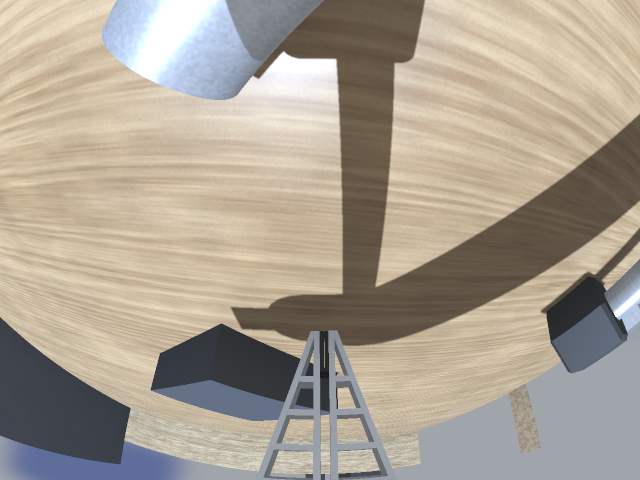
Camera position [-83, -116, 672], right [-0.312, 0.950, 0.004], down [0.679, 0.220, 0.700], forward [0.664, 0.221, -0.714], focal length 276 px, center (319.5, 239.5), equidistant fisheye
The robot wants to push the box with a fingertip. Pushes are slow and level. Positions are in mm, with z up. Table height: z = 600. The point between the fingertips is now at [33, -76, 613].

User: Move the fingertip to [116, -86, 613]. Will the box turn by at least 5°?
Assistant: Yes

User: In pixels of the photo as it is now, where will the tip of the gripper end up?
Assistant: [273, 378]
